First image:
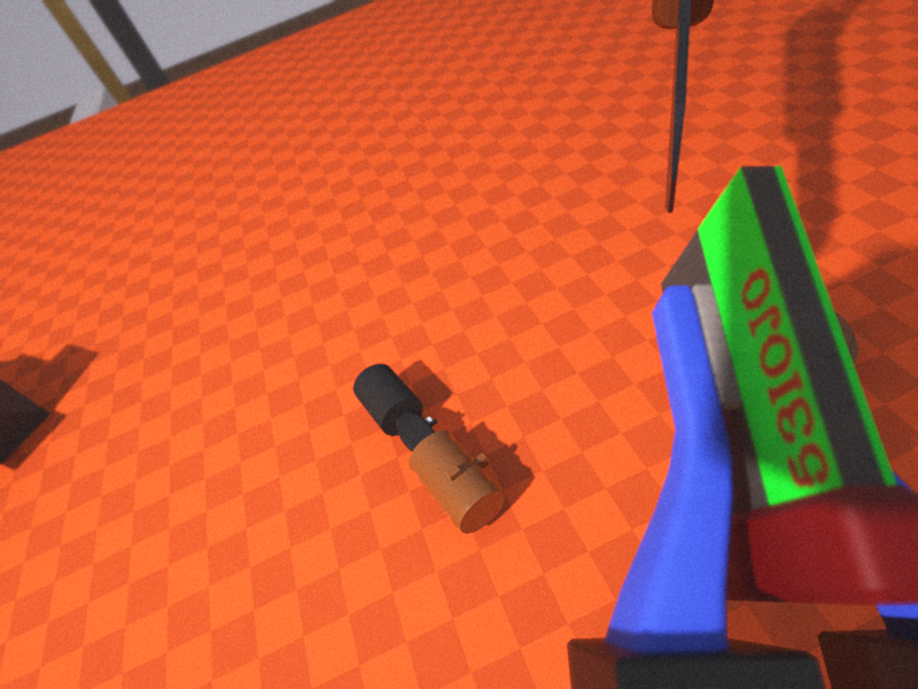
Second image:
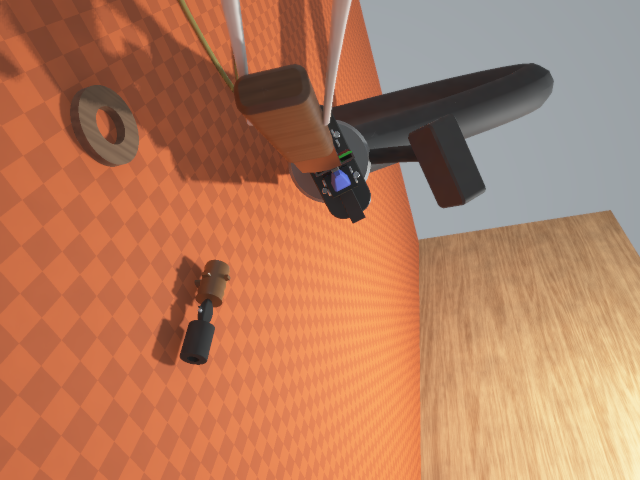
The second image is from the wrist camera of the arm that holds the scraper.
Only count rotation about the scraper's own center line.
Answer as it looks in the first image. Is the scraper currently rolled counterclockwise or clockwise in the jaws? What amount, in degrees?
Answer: Clockwise, 9 deg

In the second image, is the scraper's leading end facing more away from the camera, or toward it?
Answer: Away

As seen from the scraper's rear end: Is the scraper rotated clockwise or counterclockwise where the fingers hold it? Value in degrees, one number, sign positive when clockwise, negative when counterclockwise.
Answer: -9

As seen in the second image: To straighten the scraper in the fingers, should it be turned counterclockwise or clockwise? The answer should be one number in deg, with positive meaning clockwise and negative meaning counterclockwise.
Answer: +9
